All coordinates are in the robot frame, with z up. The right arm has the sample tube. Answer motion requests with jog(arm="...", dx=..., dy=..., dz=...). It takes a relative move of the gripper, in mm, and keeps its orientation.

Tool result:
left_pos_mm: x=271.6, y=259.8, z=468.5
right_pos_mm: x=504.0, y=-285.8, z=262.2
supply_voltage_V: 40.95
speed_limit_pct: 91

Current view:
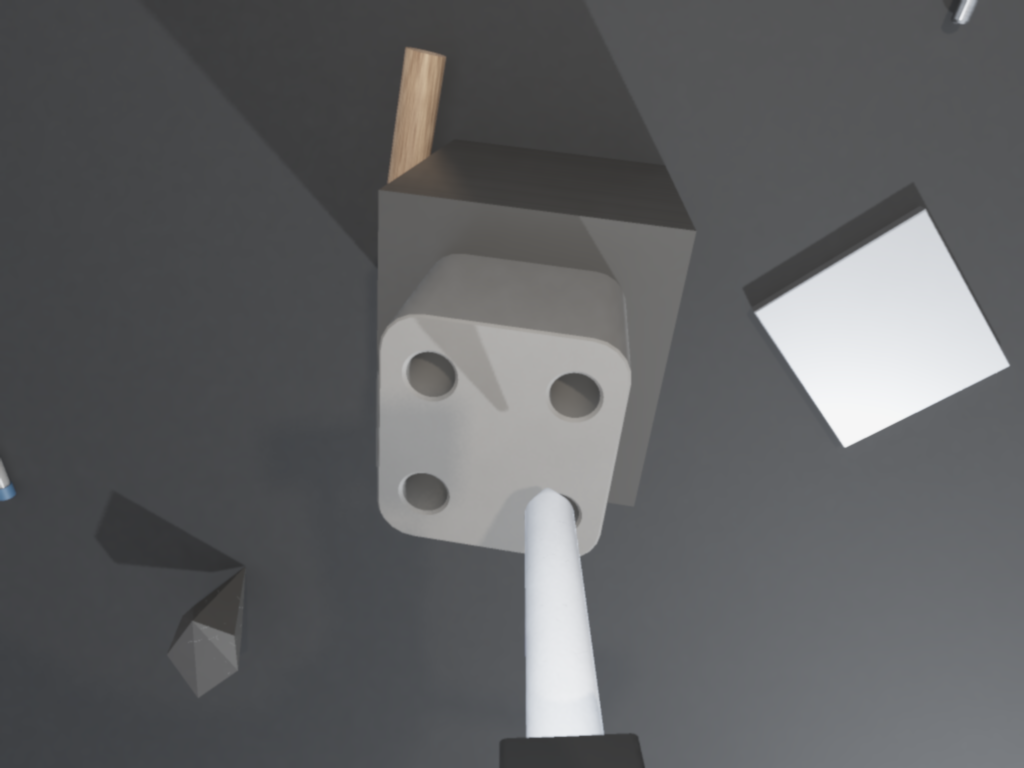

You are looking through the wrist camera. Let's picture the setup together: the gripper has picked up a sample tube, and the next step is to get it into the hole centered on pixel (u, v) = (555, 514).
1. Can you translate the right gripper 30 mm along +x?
jog(arm="right", dx=30.0, dy=0.0, dz=0.0)
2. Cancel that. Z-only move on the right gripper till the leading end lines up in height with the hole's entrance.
jog(arm="right", dx=0.0, dy=0.0, dz=-9.3)
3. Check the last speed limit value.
91%
